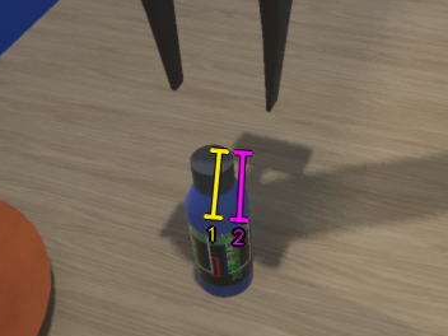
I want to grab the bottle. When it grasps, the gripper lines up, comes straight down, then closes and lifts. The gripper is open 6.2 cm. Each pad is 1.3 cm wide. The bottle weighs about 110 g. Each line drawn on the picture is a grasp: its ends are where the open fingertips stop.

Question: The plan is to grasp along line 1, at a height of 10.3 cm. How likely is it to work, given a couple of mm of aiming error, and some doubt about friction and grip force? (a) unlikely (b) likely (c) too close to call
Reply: b
